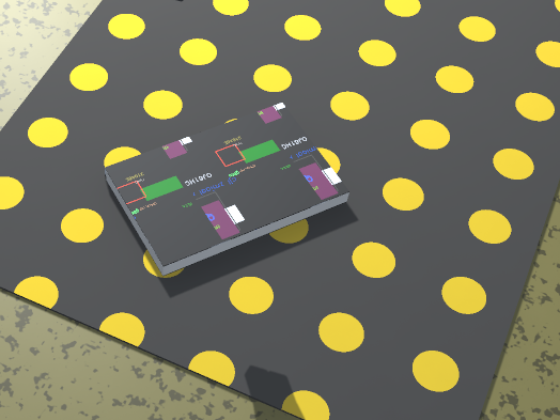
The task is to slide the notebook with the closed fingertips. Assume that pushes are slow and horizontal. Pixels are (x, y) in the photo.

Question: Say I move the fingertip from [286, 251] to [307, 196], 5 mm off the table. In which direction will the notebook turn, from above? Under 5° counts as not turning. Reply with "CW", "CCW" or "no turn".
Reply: CCW
